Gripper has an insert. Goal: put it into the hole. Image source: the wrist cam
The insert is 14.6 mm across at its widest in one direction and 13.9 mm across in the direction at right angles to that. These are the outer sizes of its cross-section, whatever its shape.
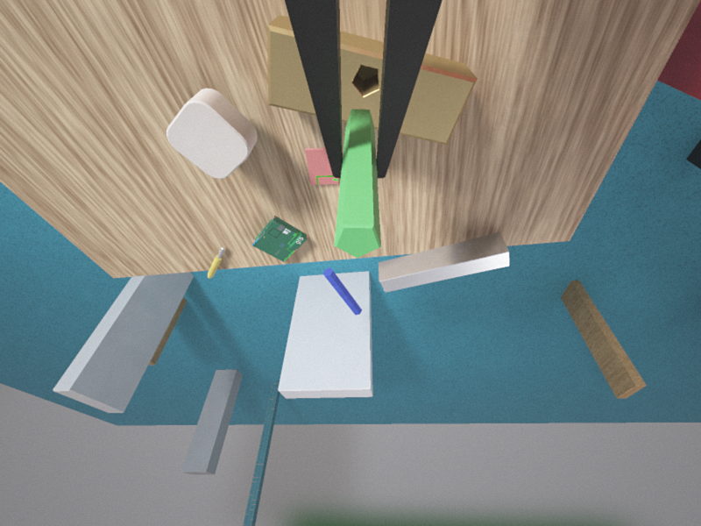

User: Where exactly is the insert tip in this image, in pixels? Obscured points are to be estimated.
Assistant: (360, 121)
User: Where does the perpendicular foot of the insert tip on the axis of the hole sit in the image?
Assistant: (367, 104)
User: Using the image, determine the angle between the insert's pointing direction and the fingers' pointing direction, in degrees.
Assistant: 90°
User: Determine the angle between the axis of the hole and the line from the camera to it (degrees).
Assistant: 16°
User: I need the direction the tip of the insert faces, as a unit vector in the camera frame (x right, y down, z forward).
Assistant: [0.03, -0.74, 0.68]
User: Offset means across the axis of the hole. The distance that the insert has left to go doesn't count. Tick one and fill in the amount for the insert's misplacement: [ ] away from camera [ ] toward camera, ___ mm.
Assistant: Away from camera, 8 mm
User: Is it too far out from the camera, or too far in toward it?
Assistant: Too far out from the camera, 8 mm.
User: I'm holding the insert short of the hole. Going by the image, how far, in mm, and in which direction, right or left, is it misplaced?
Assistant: 3 mm, left
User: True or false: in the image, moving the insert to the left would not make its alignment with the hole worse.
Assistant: False
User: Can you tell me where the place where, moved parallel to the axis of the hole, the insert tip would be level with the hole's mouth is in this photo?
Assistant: (360, 96)
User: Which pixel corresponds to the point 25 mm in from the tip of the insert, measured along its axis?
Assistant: (359, 144)
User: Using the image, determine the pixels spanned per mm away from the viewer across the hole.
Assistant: 2.0
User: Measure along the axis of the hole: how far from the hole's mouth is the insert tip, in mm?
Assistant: 37 mm
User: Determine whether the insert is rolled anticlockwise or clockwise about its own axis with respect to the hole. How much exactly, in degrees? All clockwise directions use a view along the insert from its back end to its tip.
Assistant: Anticlockwise, 12°
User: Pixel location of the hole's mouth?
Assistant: (366, 80)
